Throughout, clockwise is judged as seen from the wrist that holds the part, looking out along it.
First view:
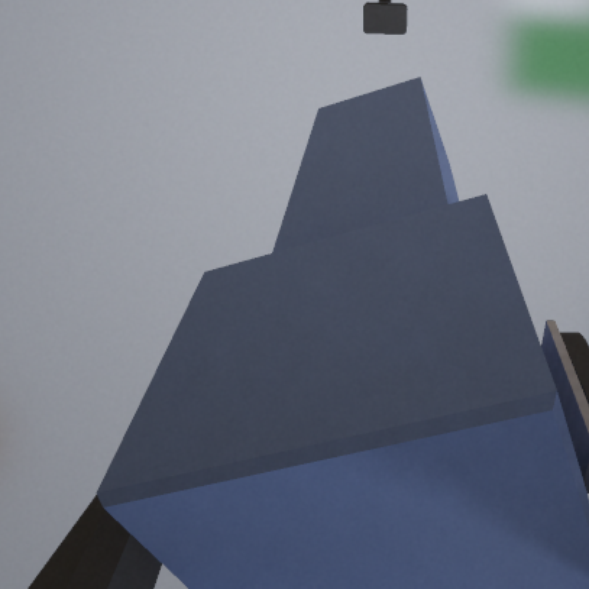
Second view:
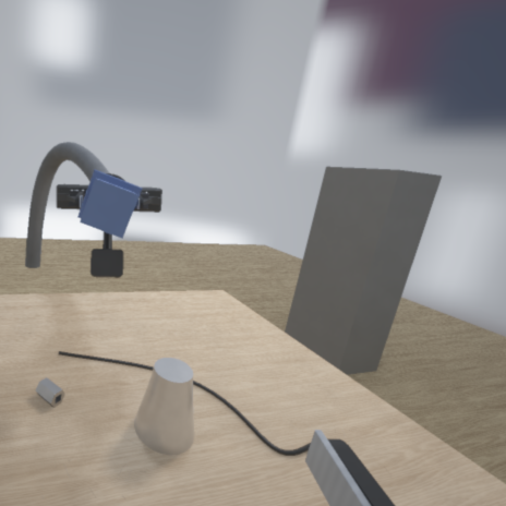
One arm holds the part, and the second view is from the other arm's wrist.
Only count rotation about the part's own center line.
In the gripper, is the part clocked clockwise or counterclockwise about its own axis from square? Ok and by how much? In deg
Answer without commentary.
19° counterclockwise
